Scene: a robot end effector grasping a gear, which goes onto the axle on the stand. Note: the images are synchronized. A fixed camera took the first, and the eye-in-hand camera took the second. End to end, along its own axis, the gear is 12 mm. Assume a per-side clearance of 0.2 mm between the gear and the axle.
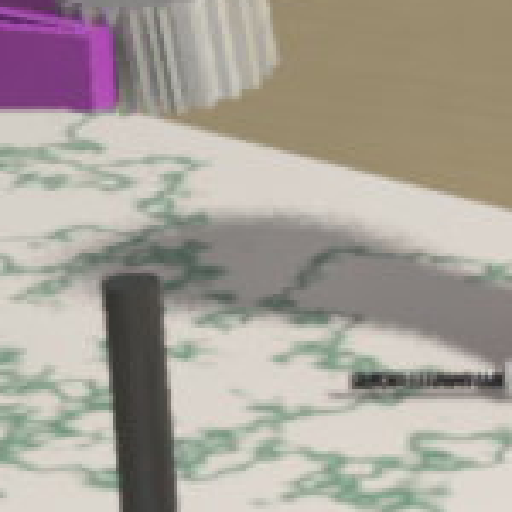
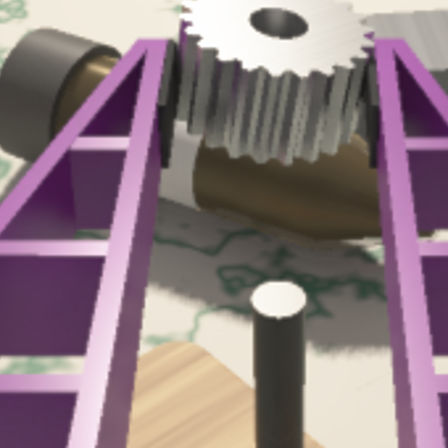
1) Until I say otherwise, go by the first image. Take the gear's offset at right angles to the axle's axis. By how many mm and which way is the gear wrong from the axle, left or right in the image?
6.4 mm right
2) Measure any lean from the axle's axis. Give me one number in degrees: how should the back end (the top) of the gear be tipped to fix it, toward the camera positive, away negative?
-7°
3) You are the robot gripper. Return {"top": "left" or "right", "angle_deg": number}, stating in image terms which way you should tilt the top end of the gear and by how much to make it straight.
{"top": "right", "angle_deg": 6}
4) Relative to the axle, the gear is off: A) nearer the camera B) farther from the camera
A
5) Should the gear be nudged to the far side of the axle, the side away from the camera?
Yes
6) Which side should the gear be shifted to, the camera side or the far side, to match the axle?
The far side, 3.0 mm.
